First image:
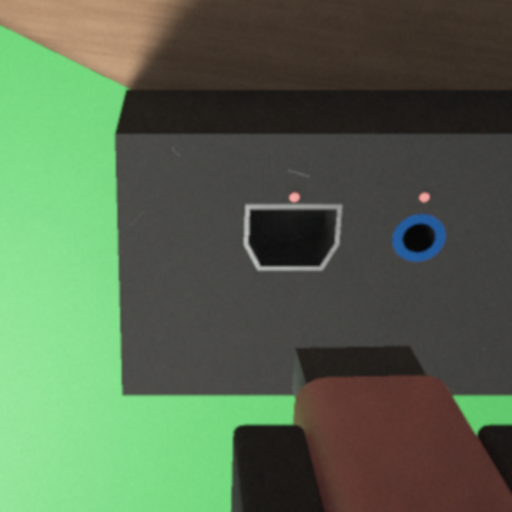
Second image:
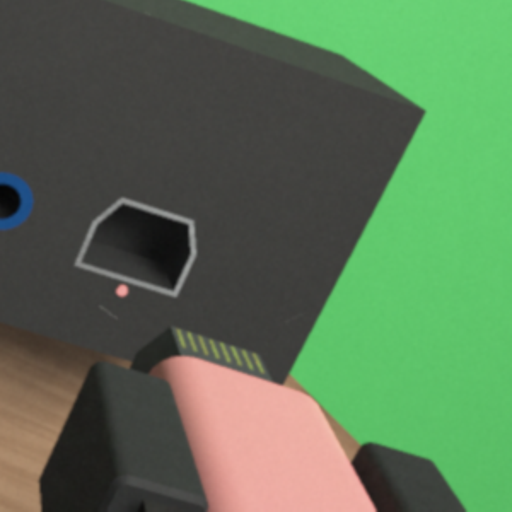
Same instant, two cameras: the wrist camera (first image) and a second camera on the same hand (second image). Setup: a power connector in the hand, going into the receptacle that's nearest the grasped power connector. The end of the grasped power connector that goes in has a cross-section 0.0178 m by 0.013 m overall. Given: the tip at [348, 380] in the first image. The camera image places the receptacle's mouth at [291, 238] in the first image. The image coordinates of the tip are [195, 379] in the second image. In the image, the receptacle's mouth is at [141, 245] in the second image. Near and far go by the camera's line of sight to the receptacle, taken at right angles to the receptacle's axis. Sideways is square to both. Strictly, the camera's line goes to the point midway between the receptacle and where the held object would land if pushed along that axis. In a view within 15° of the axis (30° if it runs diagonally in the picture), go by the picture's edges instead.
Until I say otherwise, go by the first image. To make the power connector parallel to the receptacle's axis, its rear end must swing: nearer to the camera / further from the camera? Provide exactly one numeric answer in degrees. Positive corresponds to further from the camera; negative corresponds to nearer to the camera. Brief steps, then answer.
If it were straight, the power connector would be seen about 43° from end-on
It's seen about 44° from end-on
Its rear end leans 44 - 43 = 1° further from the camera, so its tip points nearer to the camera
Final answer: -1
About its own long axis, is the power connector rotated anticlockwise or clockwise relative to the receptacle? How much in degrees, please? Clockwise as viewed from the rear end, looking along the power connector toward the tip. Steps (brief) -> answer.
Across its tip, its midline runs from [292, 382] to [404, 379]
Matched to the receptacle, that would run from [292, 382] to [404, 379]
So it's rolled about 0°
Final answer: 0°
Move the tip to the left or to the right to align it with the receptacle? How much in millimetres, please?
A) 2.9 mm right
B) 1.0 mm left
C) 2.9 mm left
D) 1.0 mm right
B
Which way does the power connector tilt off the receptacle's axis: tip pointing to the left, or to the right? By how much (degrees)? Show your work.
Tip at [348, 380]
20 mm back along its center line: [394, 495]
If it were straight, that would be at [390, 495]
The difference has a component of 4.1 px to the right
At about 7.95 px/mm, that's 4.1 / 7.95 = 0.5 mm
Its rear end leans asin(0.5 / 20) = 1° that way, so its tip points to the left
Final answer: left, 1°
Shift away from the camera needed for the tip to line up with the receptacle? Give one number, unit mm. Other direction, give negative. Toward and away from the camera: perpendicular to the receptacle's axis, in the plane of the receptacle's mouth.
-3.9
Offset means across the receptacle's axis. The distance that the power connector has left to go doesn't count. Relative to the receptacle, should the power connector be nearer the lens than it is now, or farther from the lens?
Nearer
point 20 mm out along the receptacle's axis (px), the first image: [311, 293]
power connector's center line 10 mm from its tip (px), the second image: [216, 439]
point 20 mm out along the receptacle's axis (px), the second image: [168, 315]
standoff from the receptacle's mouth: 38.3 mm
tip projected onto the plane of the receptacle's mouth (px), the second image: [136, 226]
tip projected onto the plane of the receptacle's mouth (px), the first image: [301, 251]
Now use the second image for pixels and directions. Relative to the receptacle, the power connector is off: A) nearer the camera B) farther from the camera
A
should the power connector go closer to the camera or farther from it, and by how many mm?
farther from the camera, 4.0 mm
